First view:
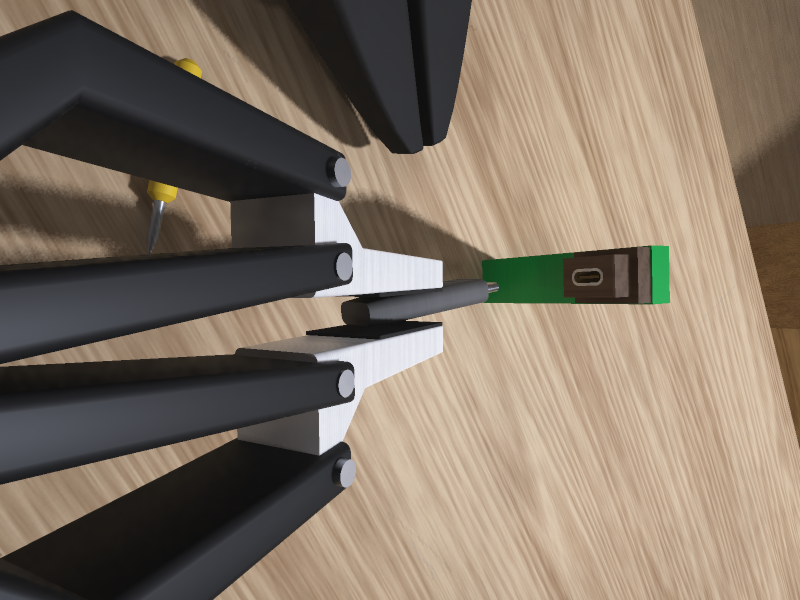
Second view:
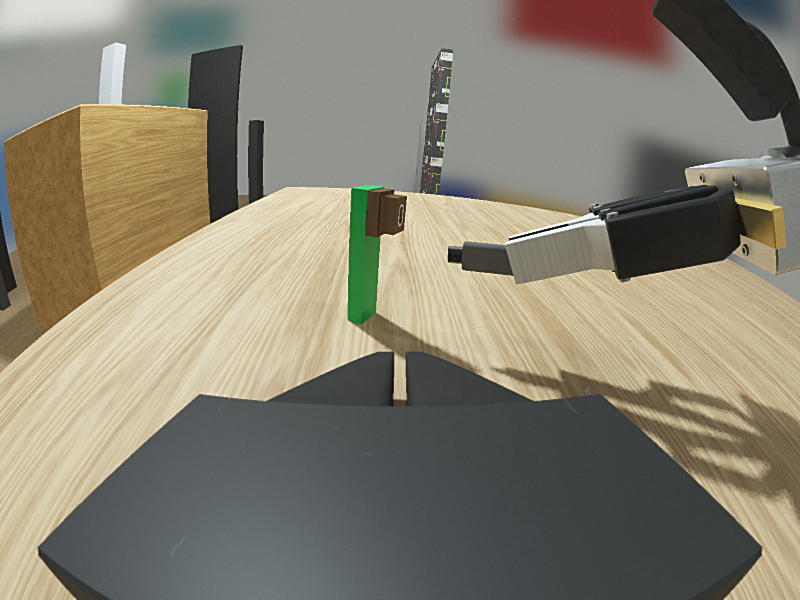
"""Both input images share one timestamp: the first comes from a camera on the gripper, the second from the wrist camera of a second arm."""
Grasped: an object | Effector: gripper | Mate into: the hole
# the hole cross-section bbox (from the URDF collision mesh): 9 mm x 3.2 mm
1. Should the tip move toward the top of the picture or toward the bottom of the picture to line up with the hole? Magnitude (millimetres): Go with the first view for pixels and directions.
up, 1.8 mm

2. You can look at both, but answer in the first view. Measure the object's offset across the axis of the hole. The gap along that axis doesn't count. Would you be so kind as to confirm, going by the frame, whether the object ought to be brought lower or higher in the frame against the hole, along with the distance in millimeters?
Higher, 1.8 mm

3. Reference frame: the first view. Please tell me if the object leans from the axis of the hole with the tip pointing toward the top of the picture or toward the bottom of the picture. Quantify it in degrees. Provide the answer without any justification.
up, 6 degrees

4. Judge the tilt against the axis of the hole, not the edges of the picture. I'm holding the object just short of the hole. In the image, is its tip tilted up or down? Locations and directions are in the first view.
Up

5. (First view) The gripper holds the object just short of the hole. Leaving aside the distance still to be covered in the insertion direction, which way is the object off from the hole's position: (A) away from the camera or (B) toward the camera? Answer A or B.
A

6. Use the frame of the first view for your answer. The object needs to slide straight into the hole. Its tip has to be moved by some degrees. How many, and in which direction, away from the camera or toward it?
6 degrees, toward the camera.
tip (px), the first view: (488, 286)
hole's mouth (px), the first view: (587, 277)
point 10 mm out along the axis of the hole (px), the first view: (563, 277)
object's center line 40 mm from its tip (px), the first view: (375, 309)
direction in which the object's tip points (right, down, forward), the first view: [0.76, -0.16, 0.63]
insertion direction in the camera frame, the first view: [0.83, -0.04, 0.56]
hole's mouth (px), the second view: (400, 215)
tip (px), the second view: (448, 254)
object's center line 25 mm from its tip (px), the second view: (501, 259)
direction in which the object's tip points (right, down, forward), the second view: [-0.95, -0.12, 0.29]
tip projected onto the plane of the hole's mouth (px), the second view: (399, 243)
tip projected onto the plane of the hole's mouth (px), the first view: (547, 284)
